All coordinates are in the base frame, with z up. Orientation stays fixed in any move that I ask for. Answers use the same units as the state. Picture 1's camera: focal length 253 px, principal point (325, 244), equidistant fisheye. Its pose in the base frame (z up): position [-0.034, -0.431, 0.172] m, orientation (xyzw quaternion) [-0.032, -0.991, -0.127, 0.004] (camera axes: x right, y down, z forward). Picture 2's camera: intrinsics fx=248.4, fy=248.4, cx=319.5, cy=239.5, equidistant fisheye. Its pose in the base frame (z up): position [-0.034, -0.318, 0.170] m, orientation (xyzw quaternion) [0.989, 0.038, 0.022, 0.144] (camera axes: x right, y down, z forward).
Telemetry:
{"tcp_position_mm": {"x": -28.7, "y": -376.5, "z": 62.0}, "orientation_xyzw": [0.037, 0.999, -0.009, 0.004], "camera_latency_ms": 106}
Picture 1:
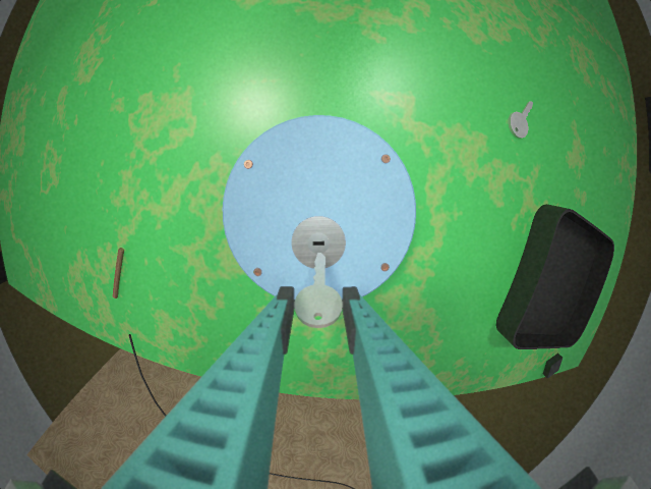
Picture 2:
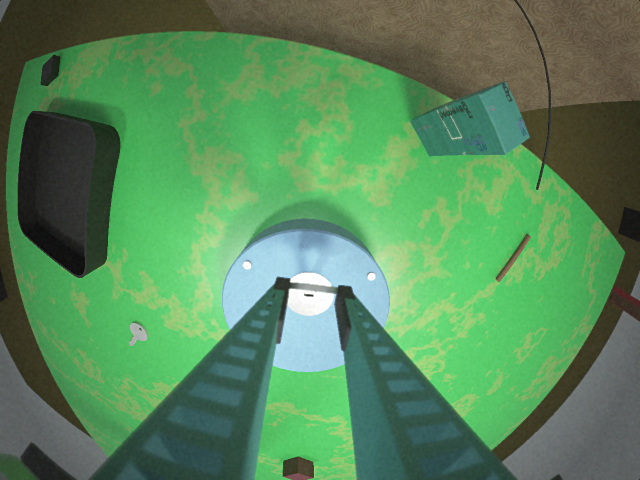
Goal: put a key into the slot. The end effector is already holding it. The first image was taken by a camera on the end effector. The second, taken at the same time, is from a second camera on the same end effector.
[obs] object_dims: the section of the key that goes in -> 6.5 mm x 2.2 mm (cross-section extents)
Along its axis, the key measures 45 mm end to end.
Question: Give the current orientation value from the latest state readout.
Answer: [0.037, 0.999, -0.009, 0.004]
